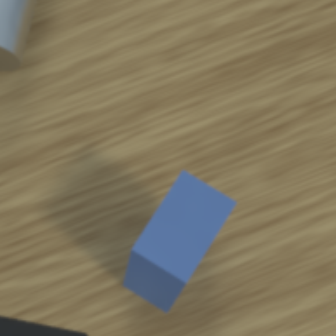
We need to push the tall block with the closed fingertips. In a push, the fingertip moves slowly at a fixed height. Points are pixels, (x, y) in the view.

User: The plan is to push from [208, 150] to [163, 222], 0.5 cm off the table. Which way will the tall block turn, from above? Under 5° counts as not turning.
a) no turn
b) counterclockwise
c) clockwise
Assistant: b

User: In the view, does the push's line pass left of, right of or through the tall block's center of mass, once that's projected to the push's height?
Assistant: Left of it

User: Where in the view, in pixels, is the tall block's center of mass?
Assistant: [174, 248]

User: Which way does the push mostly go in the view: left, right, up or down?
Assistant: down
